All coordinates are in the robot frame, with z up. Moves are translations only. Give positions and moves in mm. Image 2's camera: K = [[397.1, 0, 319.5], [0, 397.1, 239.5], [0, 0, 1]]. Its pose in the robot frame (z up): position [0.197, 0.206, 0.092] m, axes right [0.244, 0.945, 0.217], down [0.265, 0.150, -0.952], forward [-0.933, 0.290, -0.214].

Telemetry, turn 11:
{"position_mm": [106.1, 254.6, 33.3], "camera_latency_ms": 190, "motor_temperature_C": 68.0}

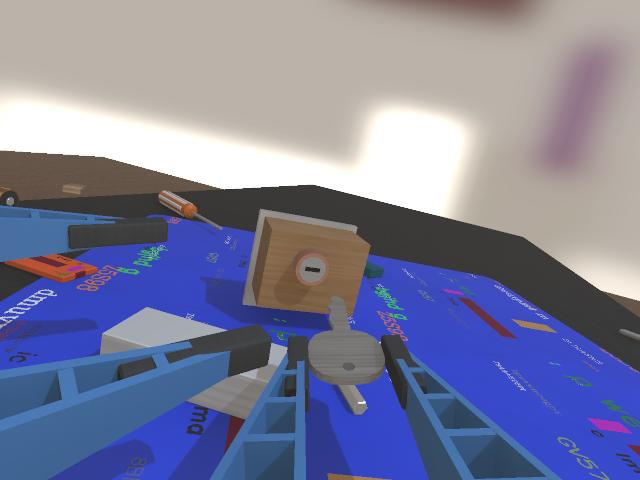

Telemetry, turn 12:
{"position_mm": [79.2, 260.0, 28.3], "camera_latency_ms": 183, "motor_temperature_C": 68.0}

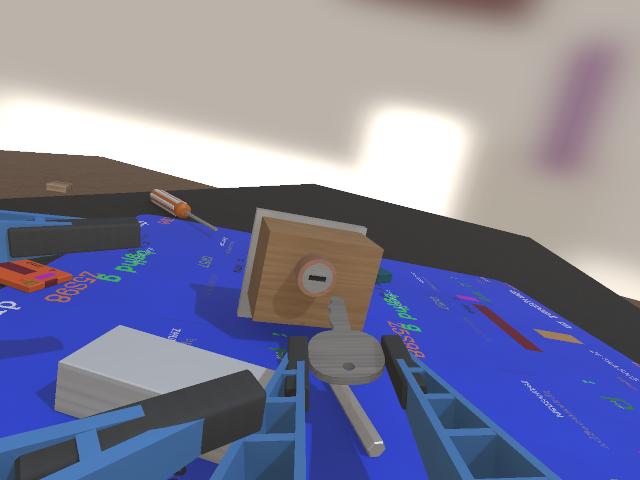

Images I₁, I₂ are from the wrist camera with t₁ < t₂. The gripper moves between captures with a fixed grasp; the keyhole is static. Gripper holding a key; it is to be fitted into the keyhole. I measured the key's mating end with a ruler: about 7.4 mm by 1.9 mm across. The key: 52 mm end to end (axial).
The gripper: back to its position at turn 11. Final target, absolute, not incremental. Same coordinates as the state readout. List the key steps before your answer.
Now at [79.2, 260.0, 28.3]
Move by [26.9, -5.4, 5.0]
x: 79.2 + 26.9 = 106.1
y: 260.0 - 5.4 = 254.6
z: 28.3 + 5.0 = 33.3
Final answer: [106.1, 254.6, 33.3]
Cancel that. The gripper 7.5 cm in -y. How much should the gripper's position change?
[0.0, -75.0, 0.0]
